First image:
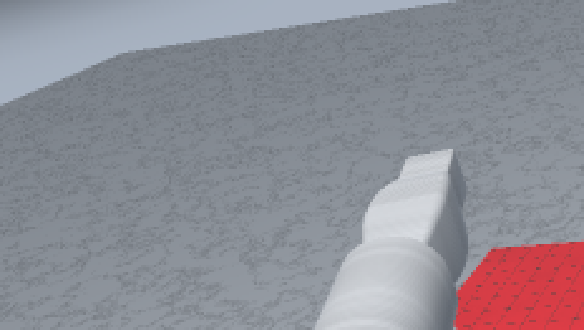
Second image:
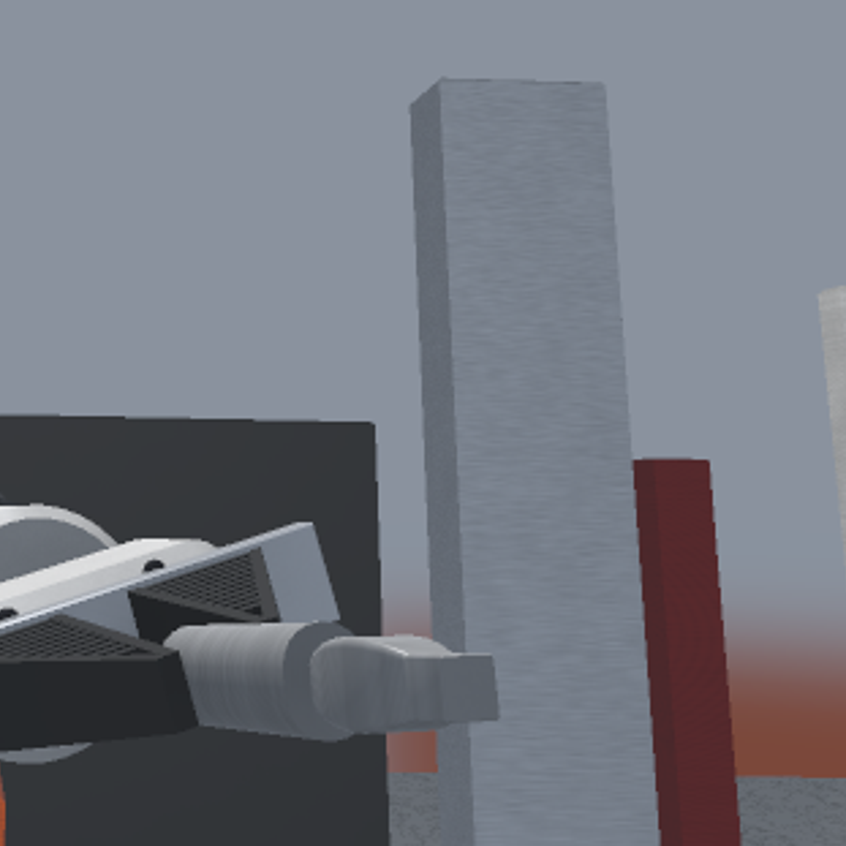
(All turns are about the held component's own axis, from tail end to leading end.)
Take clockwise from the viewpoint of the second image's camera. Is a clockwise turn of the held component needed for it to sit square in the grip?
no
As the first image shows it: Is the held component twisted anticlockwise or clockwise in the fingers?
anticlockwise
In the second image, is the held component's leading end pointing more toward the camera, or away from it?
toward
